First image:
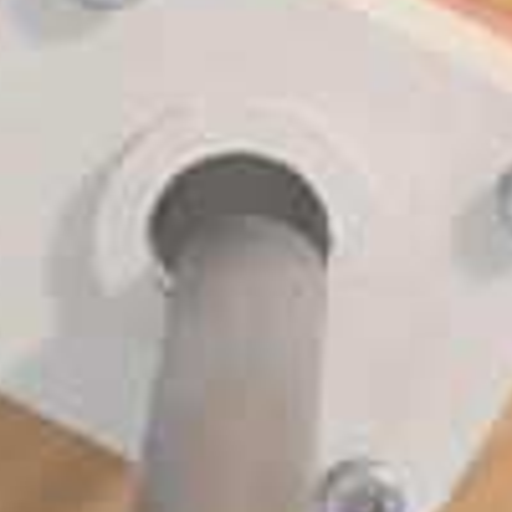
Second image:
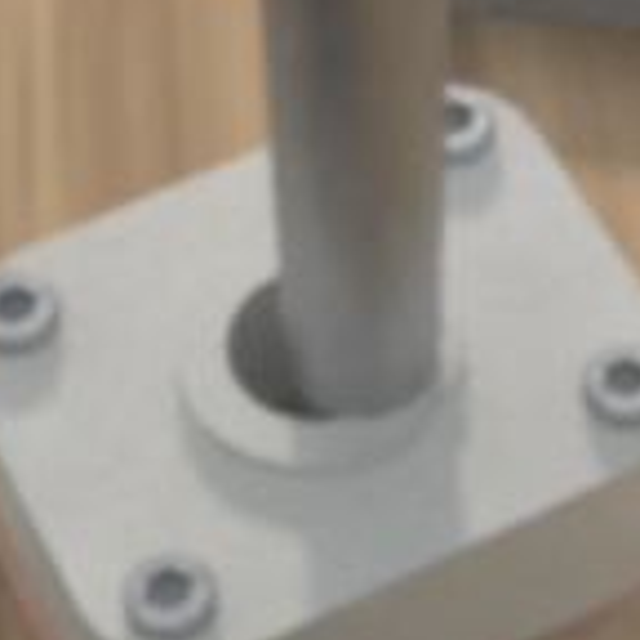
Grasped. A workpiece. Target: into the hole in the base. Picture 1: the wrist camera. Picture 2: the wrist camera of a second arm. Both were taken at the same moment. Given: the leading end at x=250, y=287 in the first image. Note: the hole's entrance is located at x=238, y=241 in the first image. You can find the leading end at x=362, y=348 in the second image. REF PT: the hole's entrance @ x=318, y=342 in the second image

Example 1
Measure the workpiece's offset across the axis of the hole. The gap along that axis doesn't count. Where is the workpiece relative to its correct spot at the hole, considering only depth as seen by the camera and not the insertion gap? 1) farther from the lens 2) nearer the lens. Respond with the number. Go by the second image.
2

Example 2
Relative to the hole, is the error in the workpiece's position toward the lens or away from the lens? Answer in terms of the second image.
Toward the lens

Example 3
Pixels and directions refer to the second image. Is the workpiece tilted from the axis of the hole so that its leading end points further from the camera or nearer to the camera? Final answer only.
further

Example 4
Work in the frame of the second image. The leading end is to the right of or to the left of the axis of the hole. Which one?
right

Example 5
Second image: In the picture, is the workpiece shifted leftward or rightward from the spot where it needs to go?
It's shifted rightward.
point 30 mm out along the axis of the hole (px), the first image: x=245, y=390
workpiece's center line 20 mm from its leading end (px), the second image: x=358, y=200
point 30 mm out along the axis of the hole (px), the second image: x=293, y=70
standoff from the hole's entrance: 1 mm
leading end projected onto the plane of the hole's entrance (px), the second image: x=362, y=354
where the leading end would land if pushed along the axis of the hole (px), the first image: x=249, y=284
